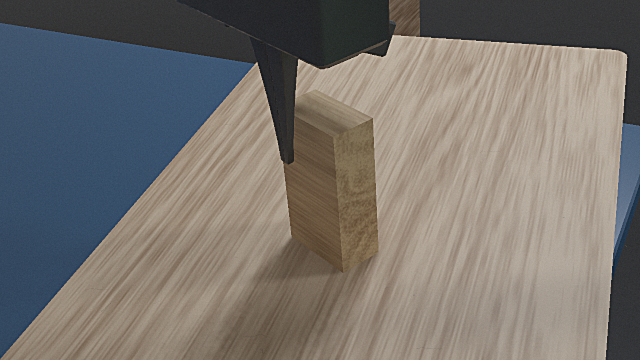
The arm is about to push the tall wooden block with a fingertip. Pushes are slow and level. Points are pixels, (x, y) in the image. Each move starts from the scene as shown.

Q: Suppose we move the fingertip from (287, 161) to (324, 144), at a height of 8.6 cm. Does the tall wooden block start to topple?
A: Yes

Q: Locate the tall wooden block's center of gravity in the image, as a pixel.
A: (329, 181)

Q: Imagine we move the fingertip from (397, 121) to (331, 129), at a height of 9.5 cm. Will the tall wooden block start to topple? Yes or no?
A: Yes
